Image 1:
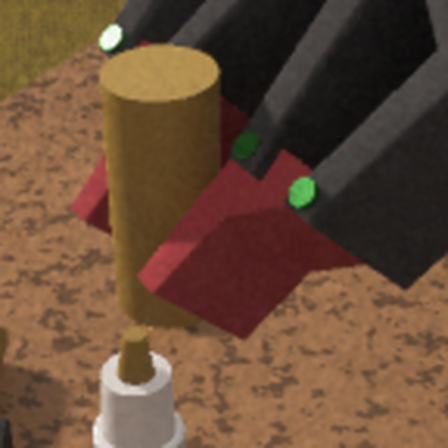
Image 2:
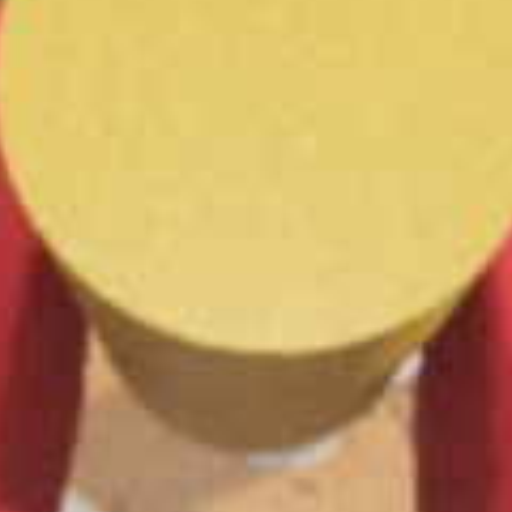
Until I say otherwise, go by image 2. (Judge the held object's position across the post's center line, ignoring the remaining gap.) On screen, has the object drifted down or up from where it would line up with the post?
Down

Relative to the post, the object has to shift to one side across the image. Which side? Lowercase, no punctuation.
right

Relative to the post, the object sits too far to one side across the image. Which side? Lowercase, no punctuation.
left
